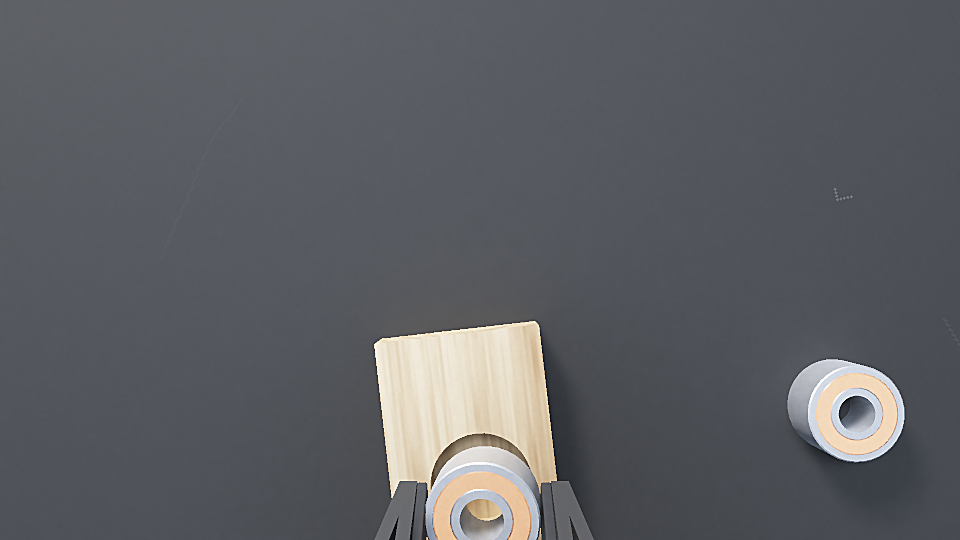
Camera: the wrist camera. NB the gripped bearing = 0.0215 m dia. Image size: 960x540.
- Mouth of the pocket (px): (481, 484)
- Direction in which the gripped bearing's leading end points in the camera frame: [0.09, -0.02, 1.00]
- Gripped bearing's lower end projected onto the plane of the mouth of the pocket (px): (486, 477)
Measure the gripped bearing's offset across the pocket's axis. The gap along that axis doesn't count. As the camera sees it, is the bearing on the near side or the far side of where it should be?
the near side
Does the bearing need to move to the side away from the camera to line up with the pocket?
Yes
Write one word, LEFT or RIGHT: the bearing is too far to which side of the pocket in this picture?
RIGHT
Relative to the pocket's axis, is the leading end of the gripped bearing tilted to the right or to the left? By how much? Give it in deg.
5 degrees right
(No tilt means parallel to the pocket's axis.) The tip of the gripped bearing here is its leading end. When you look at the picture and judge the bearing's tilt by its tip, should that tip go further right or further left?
The tip should go further left.
